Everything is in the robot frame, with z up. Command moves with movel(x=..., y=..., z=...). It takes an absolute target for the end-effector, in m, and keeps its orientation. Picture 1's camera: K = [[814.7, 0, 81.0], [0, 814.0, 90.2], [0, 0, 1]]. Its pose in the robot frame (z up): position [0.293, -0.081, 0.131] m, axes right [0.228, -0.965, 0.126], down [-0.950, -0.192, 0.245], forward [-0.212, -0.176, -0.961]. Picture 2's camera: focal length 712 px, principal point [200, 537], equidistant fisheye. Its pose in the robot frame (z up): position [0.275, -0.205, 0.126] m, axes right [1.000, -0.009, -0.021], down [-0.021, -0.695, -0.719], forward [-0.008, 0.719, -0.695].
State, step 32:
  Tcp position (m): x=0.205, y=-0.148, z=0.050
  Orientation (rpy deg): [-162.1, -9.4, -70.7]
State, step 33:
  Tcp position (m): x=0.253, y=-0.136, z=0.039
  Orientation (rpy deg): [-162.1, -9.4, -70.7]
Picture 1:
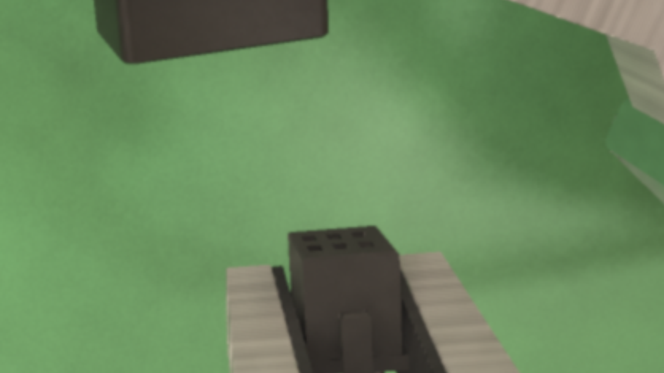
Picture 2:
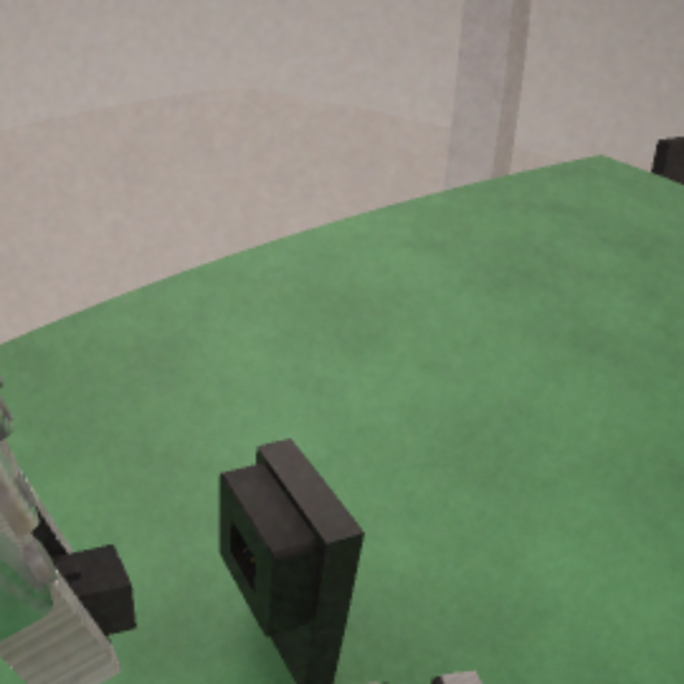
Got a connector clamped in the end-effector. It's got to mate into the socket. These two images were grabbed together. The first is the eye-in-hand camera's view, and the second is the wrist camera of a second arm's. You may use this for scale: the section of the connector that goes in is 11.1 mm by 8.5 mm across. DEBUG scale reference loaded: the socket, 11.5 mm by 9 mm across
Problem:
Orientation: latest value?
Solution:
[-162.1, -9.4, -70.7]
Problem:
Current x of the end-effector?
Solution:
0.253 m
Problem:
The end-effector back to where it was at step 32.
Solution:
movel(x=0.205, y=-0.148, z=0.050)
